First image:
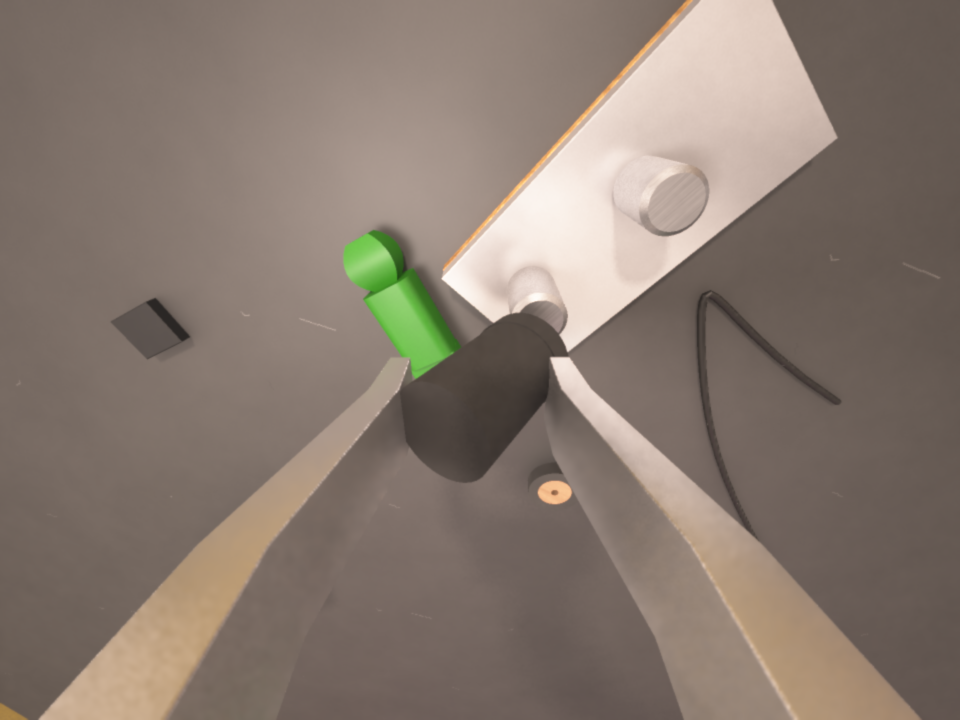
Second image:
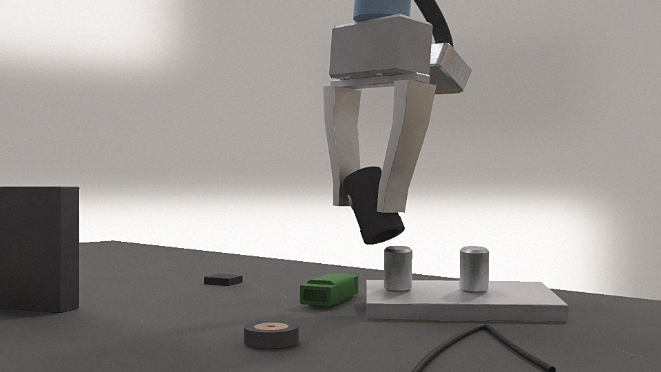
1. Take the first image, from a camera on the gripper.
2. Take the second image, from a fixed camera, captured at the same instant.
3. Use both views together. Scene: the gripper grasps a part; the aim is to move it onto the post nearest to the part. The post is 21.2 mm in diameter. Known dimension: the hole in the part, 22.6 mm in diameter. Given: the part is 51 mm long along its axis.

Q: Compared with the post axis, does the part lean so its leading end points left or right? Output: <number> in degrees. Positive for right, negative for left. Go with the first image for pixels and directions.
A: 30
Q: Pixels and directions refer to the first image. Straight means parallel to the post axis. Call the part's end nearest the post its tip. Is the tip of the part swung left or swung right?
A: It's swung right.
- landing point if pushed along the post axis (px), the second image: (384, 247)
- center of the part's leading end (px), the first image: (526, 355)
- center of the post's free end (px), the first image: (539, 321)
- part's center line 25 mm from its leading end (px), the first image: (490, 388)
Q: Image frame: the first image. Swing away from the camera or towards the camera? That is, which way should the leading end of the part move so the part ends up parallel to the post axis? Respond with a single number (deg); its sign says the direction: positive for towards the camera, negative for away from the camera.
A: 13
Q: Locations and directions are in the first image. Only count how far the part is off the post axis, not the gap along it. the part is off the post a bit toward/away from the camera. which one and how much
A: away, 7.0 mm
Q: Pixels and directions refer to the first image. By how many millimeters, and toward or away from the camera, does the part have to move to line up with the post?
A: 7.0 mm toward the camera.
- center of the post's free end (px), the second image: (398, 247)
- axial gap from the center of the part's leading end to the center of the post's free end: 0.92 cm
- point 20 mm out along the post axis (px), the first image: (547, 350)
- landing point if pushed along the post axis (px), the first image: (523, 342)
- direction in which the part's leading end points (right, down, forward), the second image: [0.31, 0.88, -0.37]
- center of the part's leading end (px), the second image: (384, 235)
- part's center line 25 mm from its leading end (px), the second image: (373, 205)
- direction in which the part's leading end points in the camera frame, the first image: [0.54, -0.42, 0.73]
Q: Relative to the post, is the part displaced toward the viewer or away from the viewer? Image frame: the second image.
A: Toward the viewer
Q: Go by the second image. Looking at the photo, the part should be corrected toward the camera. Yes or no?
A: No
